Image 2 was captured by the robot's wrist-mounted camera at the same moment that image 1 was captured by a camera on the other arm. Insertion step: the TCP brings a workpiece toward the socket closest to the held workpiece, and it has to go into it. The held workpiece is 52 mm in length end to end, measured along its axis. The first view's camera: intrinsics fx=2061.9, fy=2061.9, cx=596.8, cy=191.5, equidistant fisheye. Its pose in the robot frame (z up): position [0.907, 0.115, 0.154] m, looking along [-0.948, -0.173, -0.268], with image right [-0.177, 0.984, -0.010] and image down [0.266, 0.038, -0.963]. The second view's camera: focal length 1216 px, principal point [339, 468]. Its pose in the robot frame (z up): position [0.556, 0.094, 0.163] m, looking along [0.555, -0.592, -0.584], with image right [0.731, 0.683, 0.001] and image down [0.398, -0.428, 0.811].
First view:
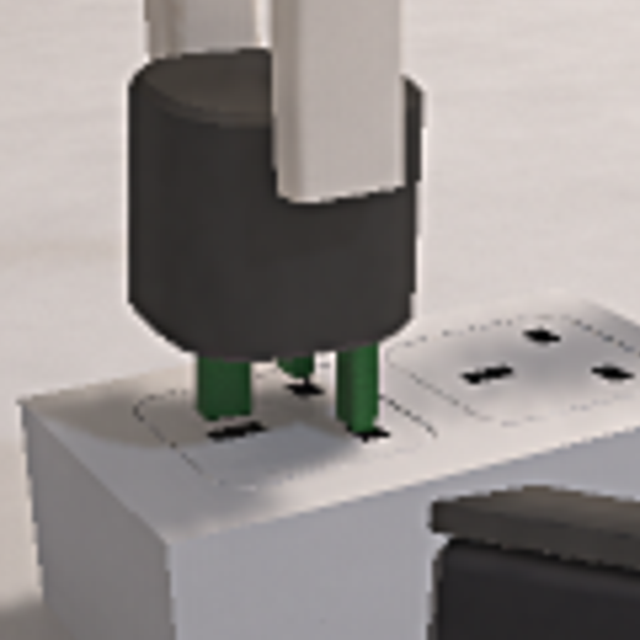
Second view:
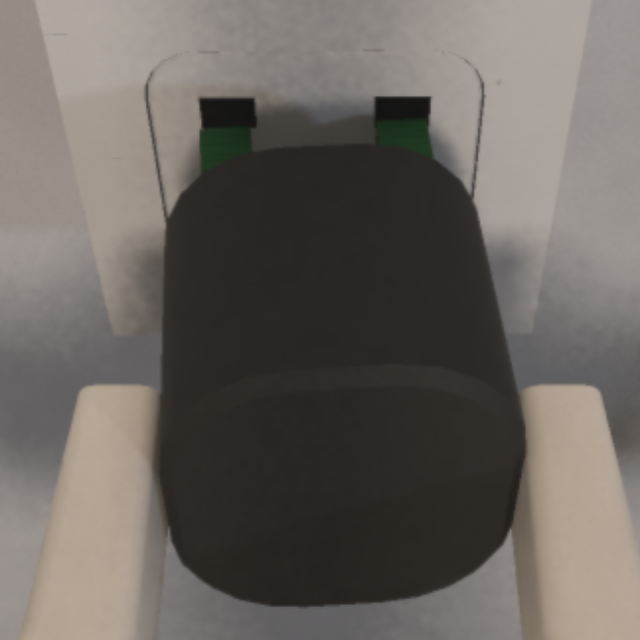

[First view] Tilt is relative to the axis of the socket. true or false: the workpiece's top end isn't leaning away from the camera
true
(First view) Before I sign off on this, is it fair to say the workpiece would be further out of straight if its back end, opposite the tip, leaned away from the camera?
No
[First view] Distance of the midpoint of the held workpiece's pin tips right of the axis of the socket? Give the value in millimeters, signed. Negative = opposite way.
-1.6
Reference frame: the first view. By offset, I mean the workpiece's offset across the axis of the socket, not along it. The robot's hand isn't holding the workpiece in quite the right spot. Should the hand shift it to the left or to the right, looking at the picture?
It should shift it to the right.
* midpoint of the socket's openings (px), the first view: [280, 421]
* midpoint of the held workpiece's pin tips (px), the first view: [268, 407]
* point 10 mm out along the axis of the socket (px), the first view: [276, 361]
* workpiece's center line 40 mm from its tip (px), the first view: [274, 158]
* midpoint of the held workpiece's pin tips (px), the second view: [314, 194]
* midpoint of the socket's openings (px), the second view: [316, 171]
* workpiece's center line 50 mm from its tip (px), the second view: [343, 492]
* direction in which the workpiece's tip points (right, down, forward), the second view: [-0.07, -0.78, 0.62]
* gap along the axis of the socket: 2.7 mm
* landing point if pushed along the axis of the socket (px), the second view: [315, 181]
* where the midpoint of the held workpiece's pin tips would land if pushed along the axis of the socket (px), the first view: [269, 423]
